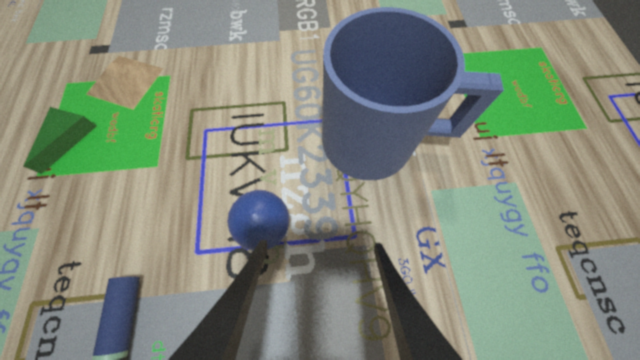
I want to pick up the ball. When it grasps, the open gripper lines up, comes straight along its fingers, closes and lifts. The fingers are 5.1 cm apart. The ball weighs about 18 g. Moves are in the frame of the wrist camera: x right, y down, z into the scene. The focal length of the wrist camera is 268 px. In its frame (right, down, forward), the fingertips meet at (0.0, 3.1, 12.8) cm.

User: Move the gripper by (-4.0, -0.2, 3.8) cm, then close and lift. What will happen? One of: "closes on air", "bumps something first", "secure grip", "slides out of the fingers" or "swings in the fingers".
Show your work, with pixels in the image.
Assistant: Open fingertips: (215, 226) and (297, 228)
Their height above the table: 2.1 cm
Way in: clear.
The fingers overlap it by 1.4 cm from their tips.
Width at the pads: 3.5 cm
Once gripped, the pads press on it about 20° from head-on.
Weight: about 18 g
Center of mass: (259, 219)
The pads can hold that.
Answer: secure grip
